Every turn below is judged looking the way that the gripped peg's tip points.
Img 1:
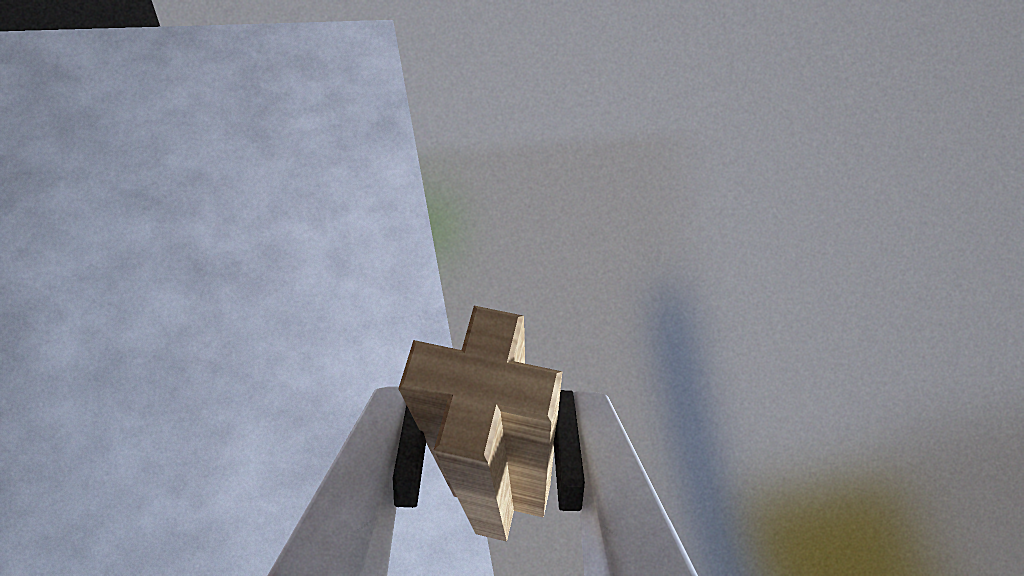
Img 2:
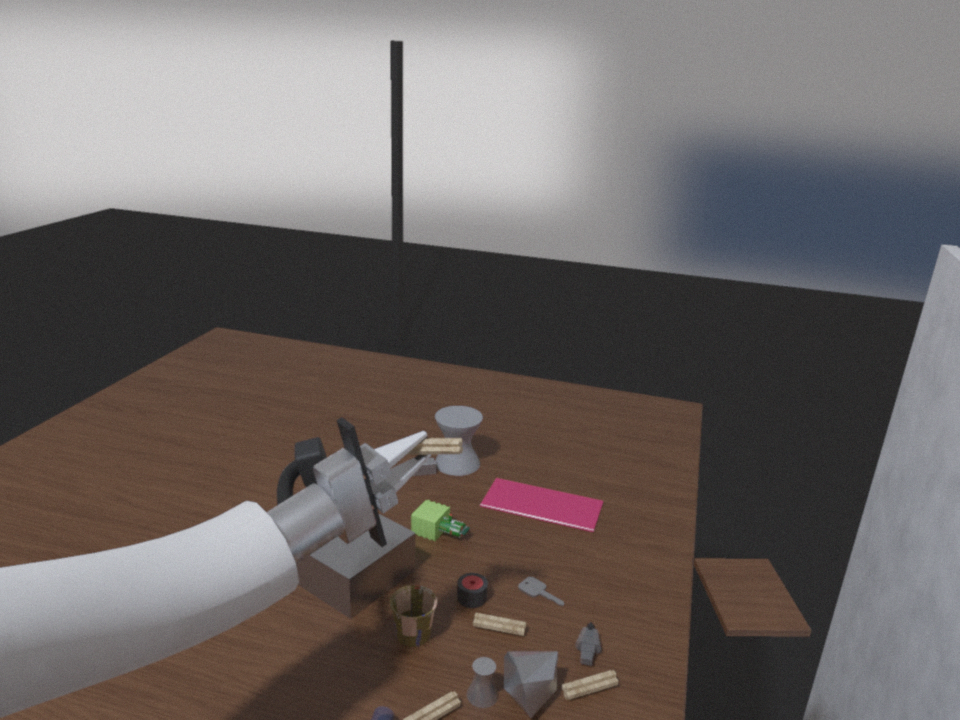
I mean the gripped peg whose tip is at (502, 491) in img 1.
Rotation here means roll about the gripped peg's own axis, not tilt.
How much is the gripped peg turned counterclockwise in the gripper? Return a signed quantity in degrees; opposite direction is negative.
-12
